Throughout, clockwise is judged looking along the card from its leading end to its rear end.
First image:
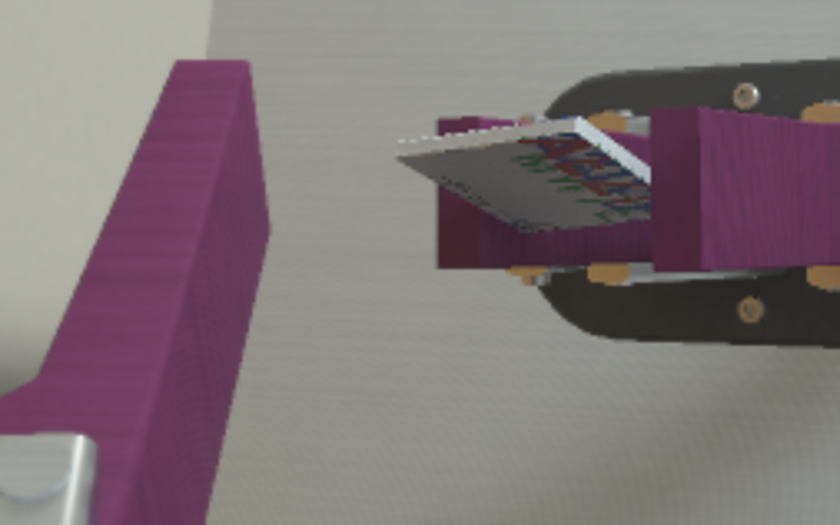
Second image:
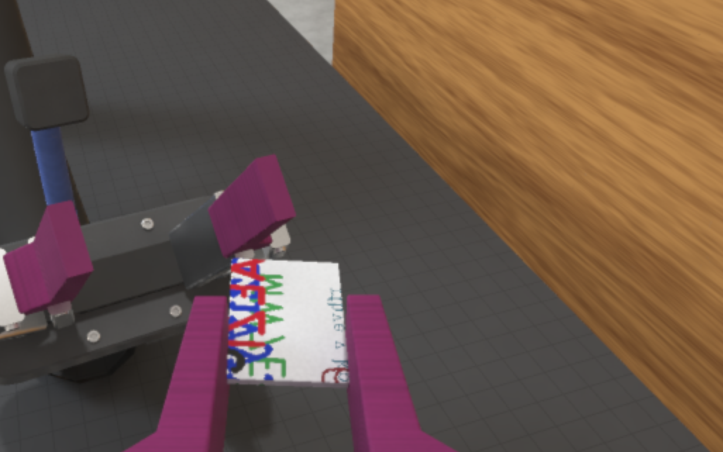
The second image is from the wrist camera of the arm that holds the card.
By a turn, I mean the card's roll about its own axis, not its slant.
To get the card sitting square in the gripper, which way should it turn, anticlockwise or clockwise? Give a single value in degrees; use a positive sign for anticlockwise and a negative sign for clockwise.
-6
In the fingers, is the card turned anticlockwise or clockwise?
anticlockwise
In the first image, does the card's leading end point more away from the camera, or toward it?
toward
